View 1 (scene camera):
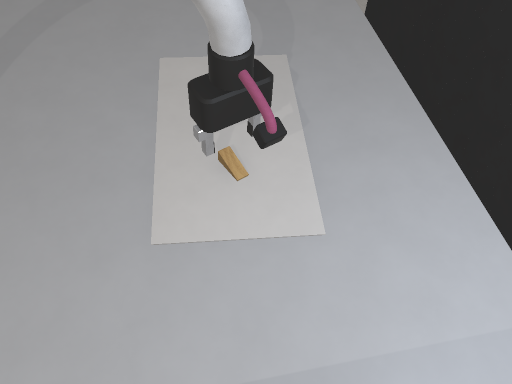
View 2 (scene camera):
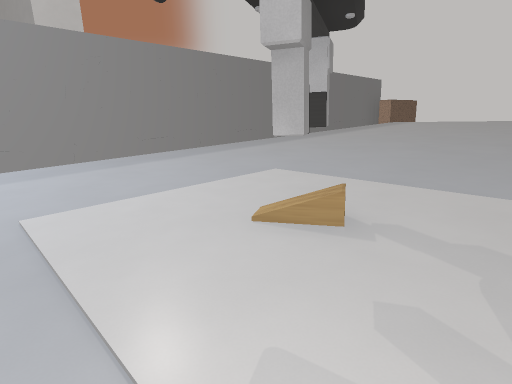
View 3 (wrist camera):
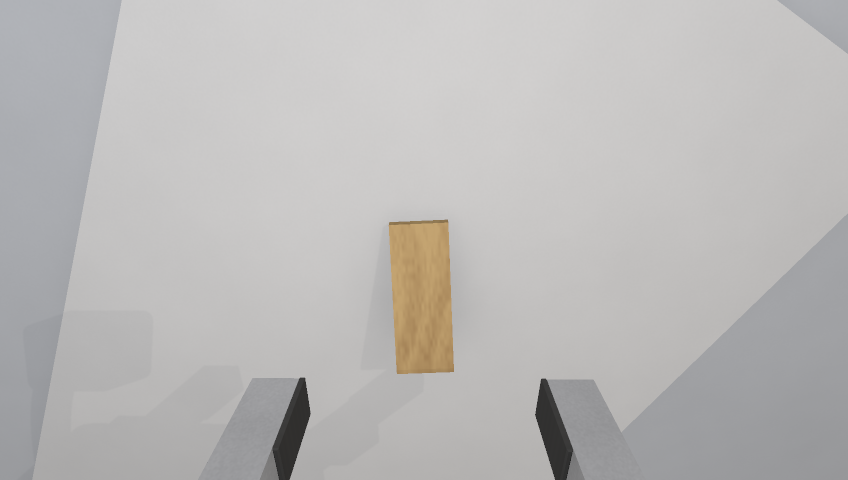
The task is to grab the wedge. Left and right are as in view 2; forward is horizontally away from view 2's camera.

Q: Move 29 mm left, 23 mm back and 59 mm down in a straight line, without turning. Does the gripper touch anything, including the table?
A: Yes.
